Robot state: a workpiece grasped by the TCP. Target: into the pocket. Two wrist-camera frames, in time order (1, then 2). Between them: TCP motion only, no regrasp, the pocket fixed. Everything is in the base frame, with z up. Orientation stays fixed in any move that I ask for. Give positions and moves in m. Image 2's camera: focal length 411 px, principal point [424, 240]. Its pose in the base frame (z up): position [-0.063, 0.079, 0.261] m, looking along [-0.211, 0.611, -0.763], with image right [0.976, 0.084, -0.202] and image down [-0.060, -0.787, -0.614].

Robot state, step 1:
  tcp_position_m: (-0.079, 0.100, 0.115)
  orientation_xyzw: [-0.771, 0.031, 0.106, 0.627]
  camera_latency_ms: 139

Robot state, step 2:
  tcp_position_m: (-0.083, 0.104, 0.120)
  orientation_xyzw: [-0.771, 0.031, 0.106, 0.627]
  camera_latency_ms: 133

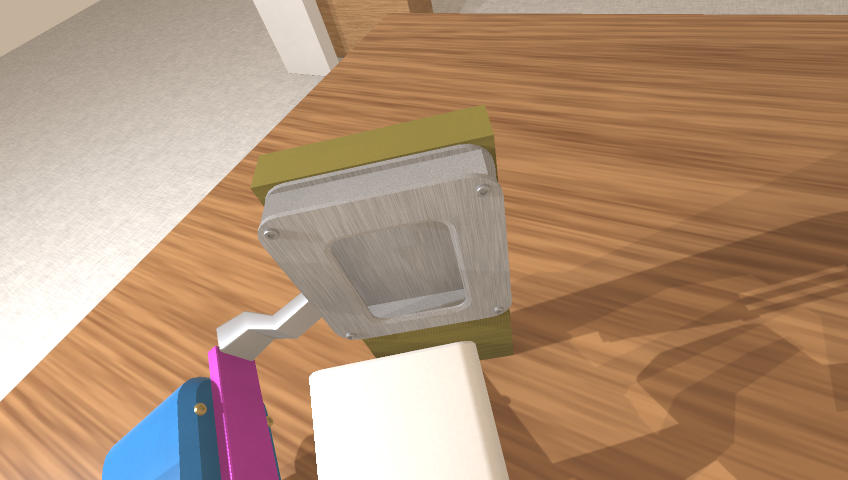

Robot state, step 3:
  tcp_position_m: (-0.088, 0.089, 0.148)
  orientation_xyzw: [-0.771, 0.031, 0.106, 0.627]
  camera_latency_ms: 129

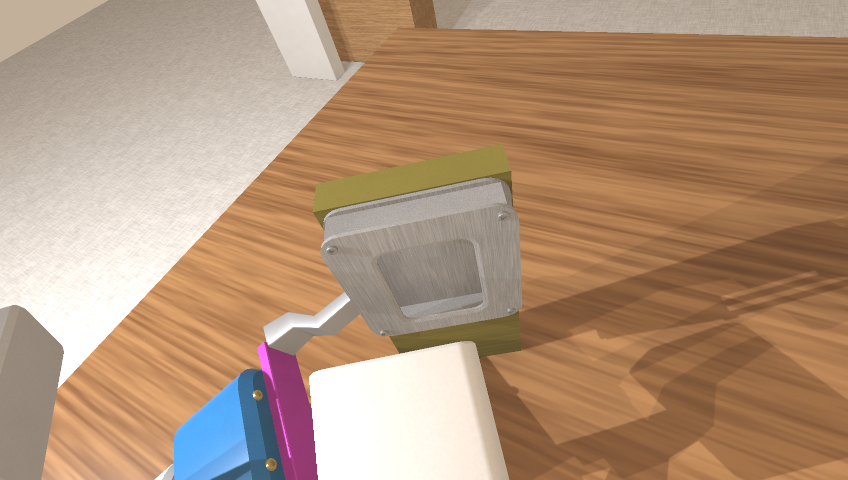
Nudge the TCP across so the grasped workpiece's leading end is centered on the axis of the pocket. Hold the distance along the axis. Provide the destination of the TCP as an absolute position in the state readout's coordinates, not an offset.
(-0.080, 0.090, 0.105)
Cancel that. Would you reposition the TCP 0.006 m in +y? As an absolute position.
(-0.088, 0.095, 0.148)
